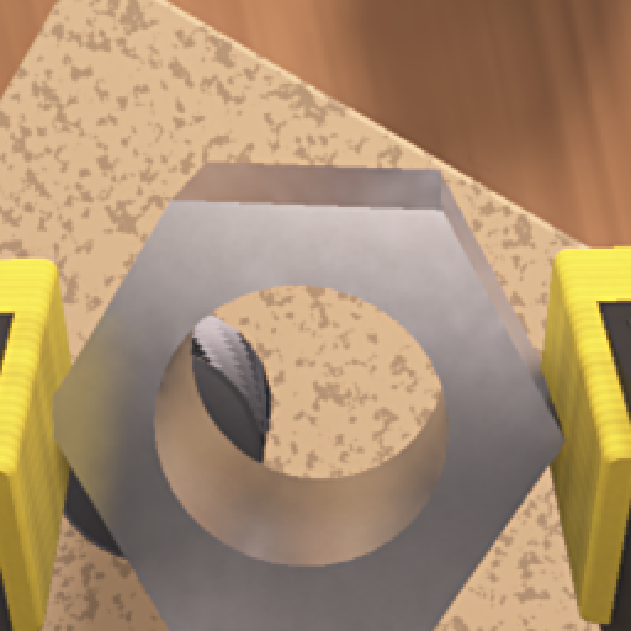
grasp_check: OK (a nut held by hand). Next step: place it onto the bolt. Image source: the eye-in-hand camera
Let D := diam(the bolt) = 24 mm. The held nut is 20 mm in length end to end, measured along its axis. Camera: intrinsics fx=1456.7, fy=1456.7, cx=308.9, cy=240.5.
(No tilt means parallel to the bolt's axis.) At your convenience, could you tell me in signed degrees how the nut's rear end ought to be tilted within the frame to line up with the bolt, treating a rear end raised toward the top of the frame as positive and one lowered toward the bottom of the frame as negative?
+10°
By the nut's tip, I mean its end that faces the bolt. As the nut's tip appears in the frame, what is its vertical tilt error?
Tip tilted up
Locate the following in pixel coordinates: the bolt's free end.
[153, 457]
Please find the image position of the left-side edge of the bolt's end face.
[50, 457]
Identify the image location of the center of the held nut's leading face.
[317, 358]
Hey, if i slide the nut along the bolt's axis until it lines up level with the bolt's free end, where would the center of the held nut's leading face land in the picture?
[316, 345]
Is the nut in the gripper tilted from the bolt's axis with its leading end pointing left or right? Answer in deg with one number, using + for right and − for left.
5
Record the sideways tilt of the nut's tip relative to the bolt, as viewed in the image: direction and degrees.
Right, 5°
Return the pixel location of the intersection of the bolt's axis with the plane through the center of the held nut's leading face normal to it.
[141, 478]
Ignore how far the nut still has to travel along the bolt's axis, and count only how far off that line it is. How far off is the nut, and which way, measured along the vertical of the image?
12 mm toward the top
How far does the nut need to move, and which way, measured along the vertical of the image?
12 mm toward the bottom
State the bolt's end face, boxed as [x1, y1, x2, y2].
[51, 356, 254, 557]
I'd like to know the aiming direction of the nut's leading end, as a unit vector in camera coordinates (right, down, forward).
[0.08, -0.21, 0.97]
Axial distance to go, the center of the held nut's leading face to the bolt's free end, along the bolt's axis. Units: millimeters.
Hard to tell from nearly end-on: roughly 0 to 14 mm. A look from the side would settle it.
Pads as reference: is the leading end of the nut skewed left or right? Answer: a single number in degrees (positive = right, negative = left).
5
